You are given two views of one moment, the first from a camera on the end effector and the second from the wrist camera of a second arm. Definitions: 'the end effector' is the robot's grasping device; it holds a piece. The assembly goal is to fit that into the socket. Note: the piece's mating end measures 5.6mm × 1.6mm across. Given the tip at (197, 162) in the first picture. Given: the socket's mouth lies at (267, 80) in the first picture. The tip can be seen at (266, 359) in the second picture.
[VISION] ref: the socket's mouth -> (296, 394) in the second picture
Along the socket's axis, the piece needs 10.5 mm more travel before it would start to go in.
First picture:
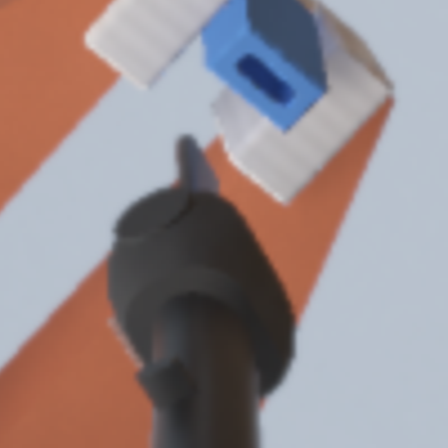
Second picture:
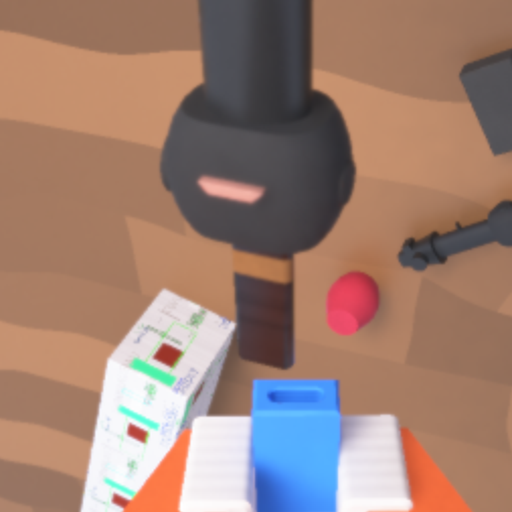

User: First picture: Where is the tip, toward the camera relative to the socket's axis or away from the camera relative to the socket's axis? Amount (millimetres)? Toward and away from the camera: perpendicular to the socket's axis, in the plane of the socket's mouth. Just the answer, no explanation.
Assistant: Away, 1.7 mm
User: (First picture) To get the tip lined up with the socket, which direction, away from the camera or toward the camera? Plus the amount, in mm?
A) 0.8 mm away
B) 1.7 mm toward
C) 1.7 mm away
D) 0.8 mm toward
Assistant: B
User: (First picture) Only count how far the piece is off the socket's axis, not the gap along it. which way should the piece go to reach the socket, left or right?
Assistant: right
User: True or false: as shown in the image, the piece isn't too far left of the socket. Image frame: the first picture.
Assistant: False
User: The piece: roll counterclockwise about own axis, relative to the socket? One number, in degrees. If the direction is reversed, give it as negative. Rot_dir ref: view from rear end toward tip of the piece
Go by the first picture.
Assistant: -20
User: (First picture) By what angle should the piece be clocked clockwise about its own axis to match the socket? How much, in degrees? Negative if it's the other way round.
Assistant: -20
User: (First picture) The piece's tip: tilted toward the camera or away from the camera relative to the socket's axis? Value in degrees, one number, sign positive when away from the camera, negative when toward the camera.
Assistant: 0
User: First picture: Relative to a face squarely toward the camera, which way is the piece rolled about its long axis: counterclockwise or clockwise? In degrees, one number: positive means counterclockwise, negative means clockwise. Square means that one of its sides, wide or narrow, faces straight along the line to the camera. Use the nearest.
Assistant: 26
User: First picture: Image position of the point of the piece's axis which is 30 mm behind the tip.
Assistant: (205, 375)
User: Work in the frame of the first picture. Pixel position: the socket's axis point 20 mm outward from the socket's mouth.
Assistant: (280, 193)
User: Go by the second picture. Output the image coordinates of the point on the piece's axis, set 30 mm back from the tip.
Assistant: (256, 59)
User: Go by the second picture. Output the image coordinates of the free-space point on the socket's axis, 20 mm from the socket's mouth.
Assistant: (295, 242)
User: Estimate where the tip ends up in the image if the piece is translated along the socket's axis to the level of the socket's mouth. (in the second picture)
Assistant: (268, 434)
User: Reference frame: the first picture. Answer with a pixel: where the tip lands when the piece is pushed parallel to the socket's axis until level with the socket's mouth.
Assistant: (195, 105)
